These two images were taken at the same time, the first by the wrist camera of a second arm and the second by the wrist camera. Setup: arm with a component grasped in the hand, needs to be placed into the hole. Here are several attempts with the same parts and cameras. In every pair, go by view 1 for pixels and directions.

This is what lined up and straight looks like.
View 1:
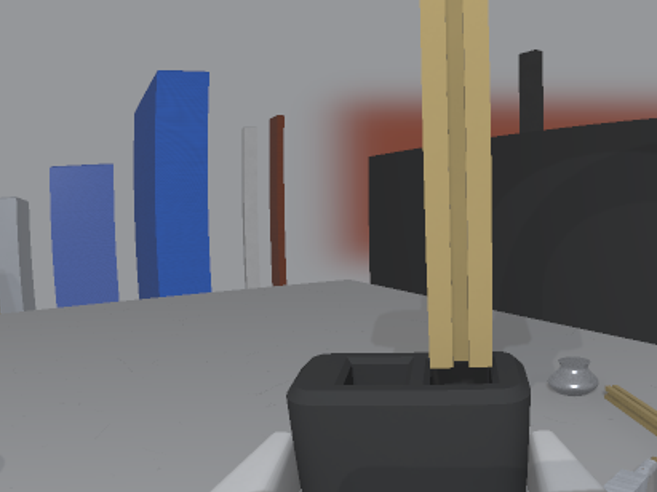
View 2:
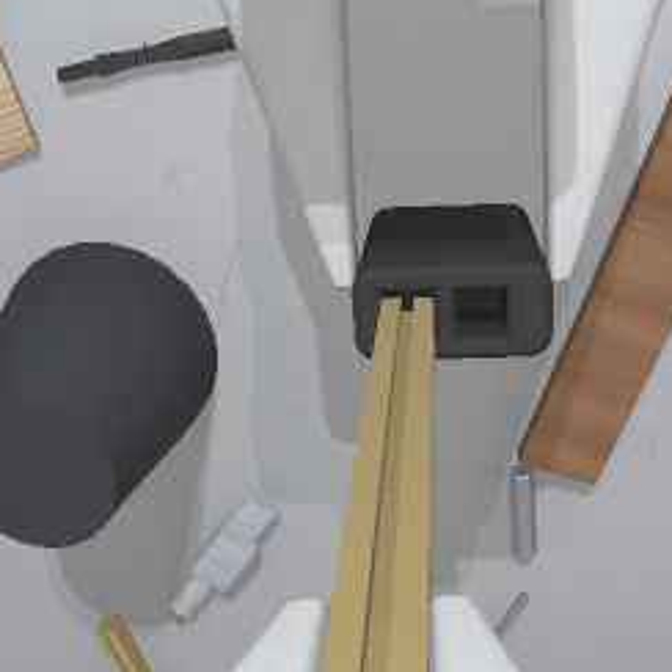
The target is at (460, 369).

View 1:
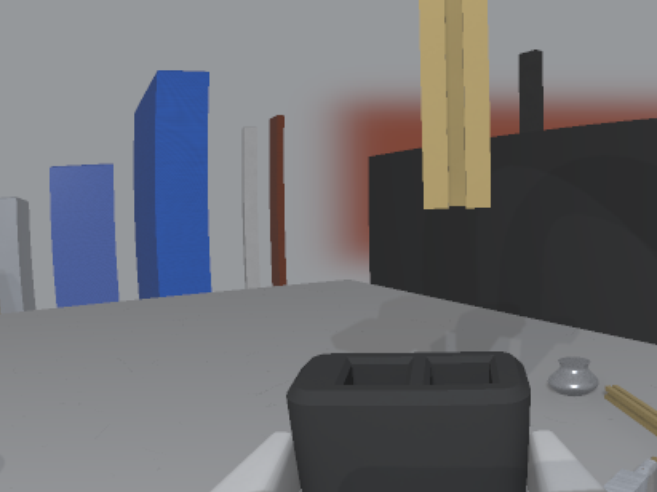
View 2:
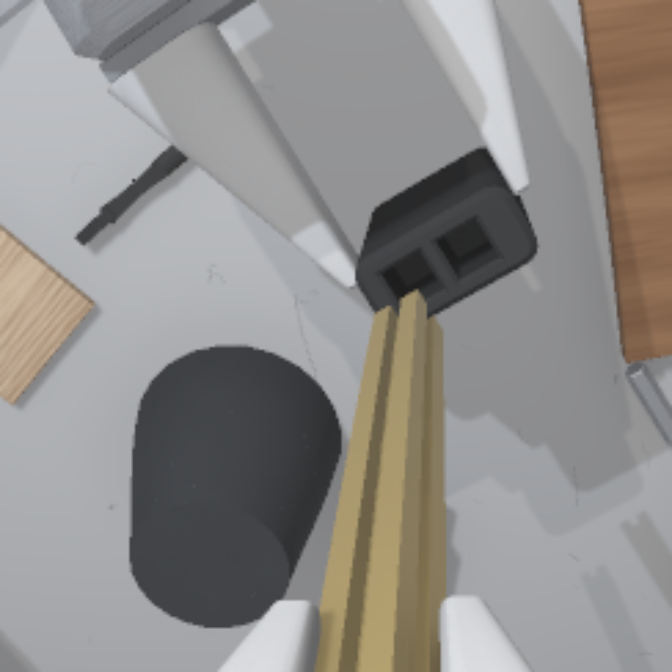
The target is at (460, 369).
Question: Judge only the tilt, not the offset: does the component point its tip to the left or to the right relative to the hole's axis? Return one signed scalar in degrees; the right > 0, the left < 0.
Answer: 0.0
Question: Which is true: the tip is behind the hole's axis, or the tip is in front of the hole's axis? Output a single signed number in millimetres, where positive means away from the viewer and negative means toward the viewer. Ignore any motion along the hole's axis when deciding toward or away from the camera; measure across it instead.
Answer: -0.1
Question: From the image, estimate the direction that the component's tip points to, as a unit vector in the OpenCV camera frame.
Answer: [0.02, 0.96, 0.27]

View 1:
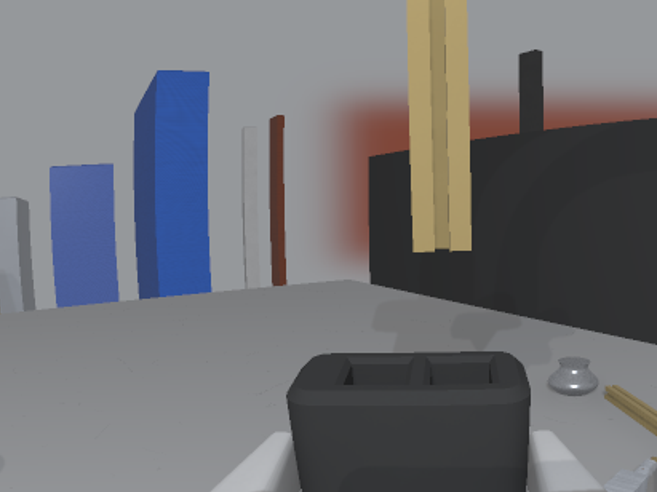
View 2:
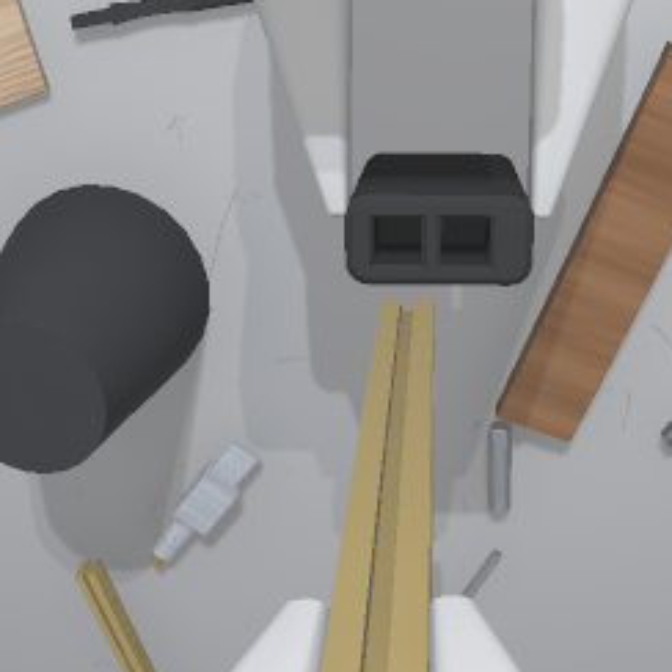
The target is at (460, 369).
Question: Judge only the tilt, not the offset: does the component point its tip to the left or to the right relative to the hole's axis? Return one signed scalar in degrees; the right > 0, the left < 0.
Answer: 0.0
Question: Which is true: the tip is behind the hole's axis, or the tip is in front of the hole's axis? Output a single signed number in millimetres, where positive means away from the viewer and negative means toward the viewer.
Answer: +11.2
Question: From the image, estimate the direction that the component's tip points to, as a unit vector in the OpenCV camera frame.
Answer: [0.02, 0.96, 0.27]

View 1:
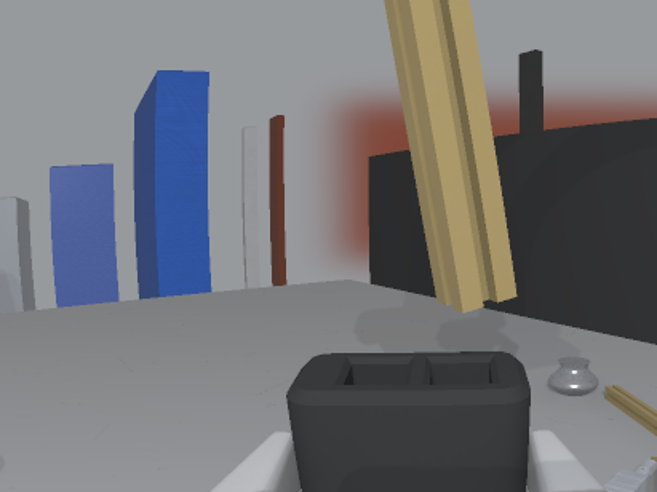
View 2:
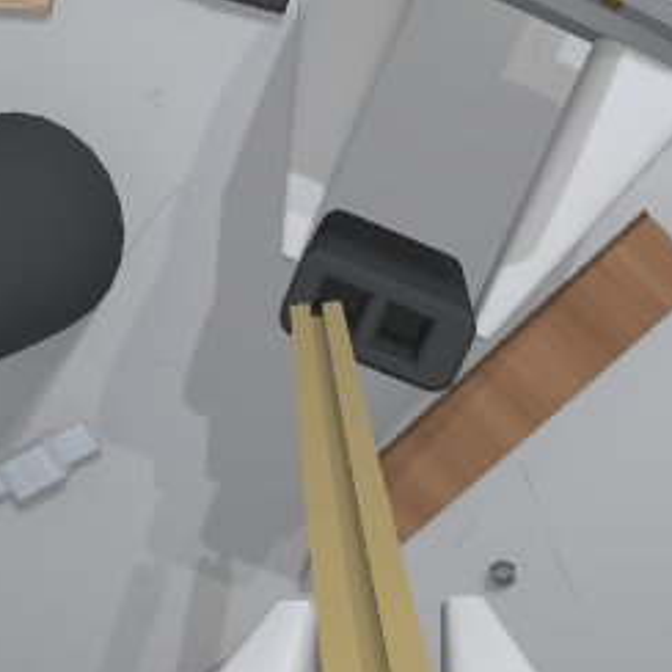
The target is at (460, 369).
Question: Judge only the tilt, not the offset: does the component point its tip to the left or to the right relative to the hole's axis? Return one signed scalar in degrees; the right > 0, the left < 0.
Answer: +8.3
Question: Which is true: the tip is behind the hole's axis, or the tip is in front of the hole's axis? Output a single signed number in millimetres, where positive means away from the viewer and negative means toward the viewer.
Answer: +1.9
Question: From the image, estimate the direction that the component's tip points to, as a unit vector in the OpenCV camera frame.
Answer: [0.16, 0.95, 0.27]

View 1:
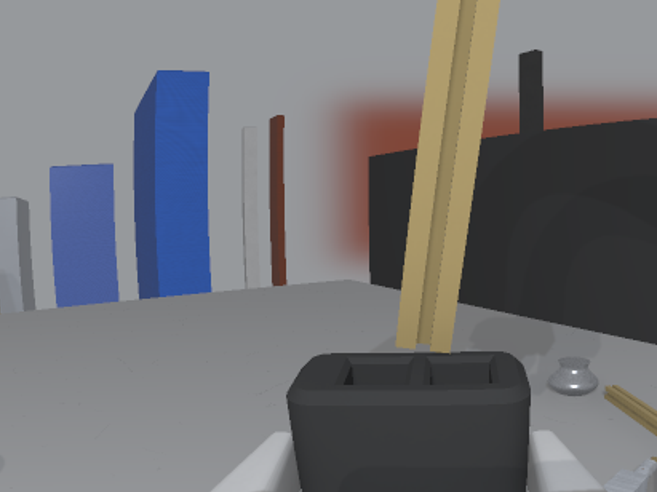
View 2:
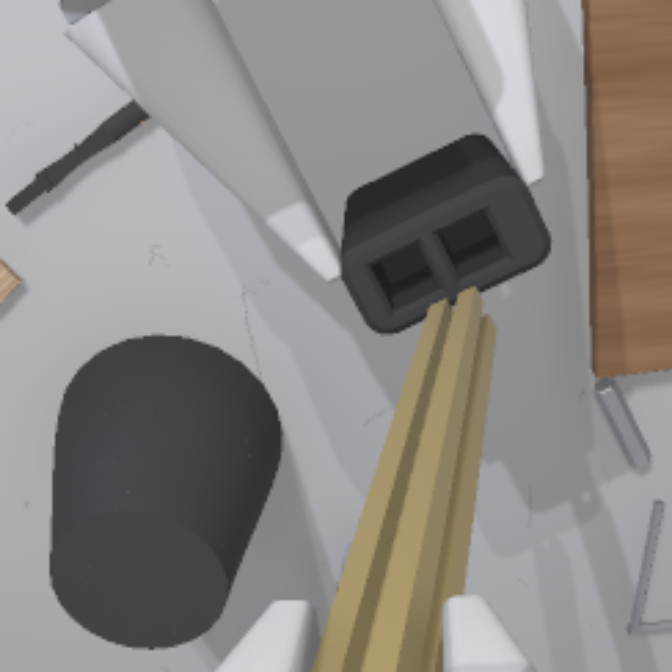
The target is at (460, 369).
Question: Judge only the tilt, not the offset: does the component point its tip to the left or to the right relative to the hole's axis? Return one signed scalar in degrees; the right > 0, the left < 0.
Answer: -8.6
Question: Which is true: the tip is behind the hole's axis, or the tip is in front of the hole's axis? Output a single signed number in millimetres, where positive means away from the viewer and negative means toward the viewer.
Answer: +12.1
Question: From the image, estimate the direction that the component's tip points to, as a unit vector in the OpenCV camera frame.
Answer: [-0.13, 0.93, 0.33]

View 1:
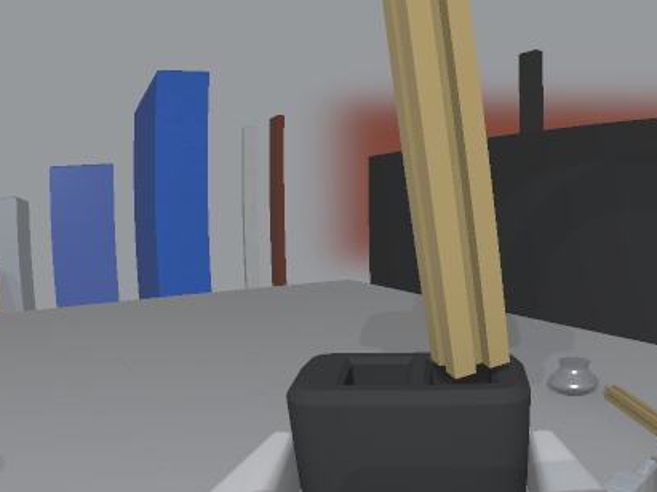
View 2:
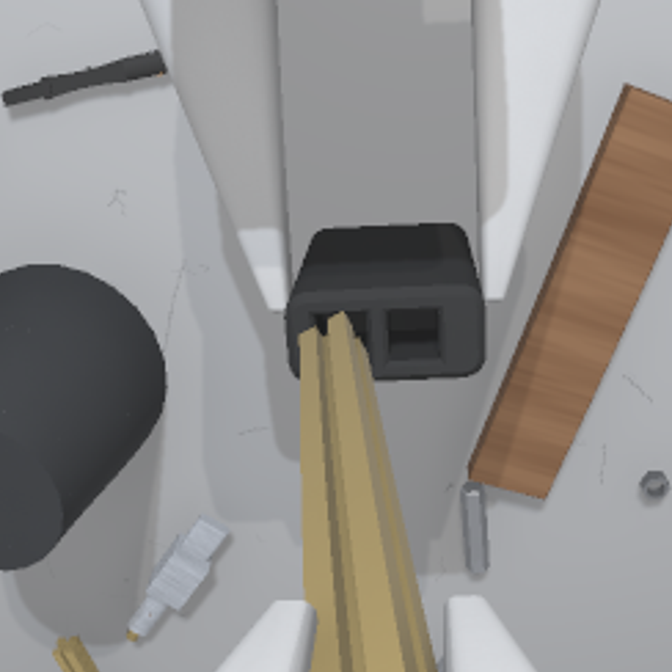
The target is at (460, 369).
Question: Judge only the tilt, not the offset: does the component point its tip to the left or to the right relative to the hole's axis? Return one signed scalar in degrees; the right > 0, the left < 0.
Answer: +5.8
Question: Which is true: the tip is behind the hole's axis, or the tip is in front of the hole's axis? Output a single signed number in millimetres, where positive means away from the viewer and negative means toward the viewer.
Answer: 0.0
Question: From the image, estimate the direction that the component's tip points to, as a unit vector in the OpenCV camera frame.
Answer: [0.12, 0.95, 0.29]
